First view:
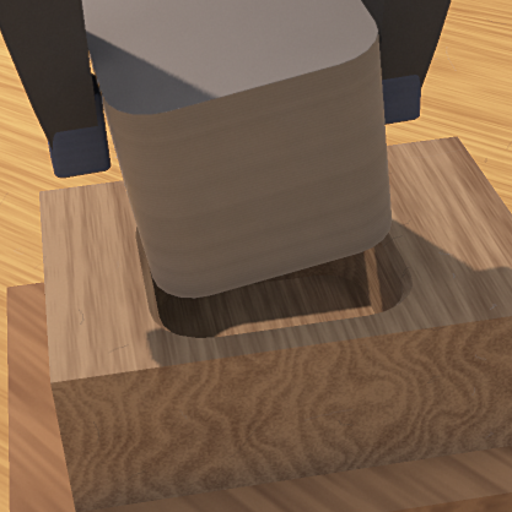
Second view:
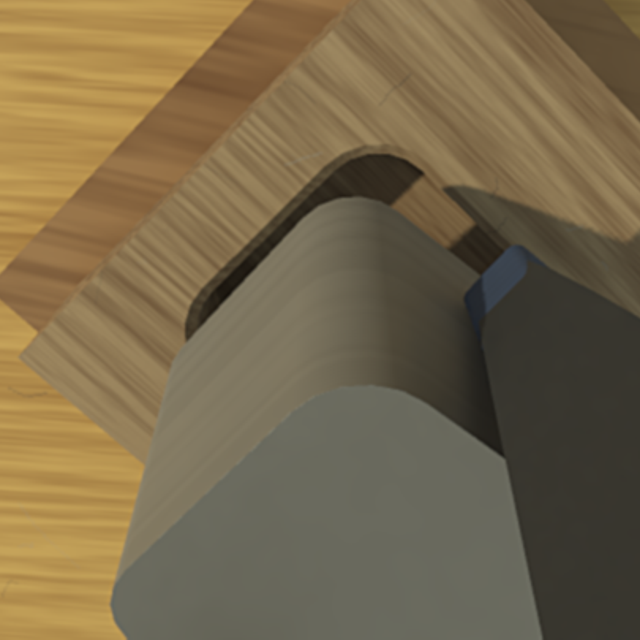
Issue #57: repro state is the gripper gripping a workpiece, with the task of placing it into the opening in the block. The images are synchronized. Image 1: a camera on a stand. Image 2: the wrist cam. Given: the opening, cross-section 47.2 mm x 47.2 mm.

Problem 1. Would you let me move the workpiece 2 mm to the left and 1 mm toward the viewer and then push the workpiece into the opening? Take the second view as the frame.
Not yet. That move goes the wrong way. Tilt the workpiece's back end 11° toward the viewer, pivoting on its leading end. Twist it 4° clockwise, as seen from its back end. Move the workpiece 2 mm to the right and 1 mm toward the viewer. Then guide it straight in.
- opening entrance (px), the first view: (267, 254)
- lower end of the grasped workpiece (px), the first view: (252, 199)
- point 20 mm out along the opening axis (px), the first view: (263, 165)
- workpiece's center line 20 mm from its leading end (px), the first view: (237, 115)
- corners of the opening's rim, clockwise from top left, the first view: (139, 212), (354, 183), (415, 303), (164, 339)
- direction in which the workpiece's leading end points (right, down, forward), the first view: [0.16, 0.68, 0.71]
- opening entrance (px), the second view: (377, 335)
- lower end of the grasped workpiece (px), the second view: (363, 373)
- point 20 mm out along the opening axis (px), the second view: (381, 394)
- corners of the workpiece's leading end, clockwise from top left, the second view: (347, 171), (587, 359), (375, 535), (145, 386)
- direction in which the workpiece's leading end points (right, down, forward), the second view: [0.02, -0.45, 0.89]
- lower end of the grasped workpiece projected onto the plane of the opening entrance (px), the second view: (362, 339)
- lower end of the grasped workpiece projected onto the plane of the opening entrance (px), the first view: (255, 252)
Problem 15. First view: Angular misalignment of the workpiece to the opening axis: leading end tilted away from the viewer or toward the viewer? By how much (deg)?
9° away
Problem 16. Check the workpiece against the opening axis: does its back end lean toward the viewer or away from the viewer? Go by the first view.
toward
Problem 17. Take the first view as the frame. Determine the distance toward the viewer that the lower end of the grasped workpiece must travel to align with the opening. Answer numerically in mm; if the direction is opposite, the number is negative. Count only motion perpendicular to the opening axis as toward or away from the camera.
1
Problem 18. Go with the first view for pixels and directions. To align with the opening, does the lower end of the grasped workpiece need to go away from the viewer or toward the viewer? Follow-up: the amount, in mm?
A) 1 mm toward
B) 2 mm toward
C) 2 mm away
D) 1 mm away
A
